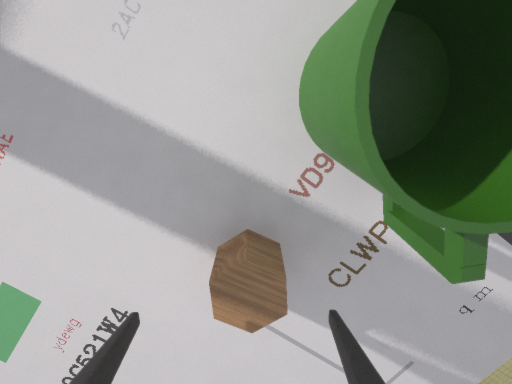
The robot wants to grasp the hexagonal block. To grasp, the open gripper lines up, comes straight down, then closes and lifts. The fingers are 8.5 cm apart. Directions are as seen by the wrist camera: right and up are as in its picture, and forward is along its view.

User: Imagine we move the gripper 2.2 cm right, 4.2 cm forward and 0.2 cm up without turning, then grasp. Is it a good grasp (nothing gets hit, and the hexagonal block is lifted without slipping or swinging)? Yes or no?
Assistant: Yes
